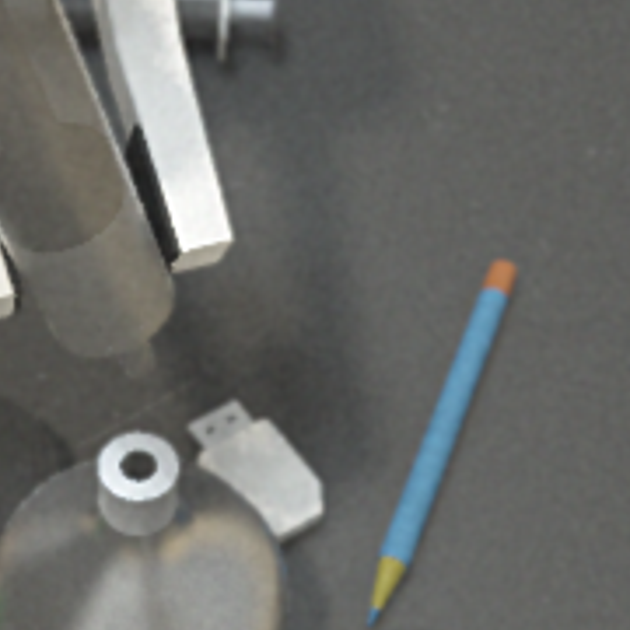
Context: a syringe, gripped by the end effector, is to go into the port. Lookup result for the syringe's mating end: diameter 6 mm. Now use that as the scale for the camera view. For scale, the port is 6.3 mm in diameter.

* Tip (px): (139, 364)
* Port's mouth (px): (138, 465)
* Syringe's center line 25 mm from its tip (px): (85, 250)
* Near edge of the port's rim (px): (138, 482)
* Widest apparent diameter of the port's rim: 38 px
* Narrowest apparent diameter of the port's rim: 32 px
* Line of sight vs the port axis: 32°
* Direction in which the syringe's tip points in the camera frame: [0.29, 0.57, 0.77]
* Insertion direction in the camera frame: [0.00, 0.58, 0.82]
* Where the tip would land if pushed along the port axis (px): (138, 466)
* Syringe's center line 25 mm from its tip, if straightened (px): (140, 247)
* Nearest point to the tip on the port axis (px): (139, 364)
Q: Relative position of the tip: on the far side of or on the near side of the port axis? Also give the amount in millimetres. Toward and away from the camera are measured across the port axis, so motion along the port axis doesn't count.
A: 0 mm
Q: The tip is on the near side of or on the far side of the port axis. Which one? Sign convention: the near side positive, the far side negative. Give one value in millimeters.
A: 0
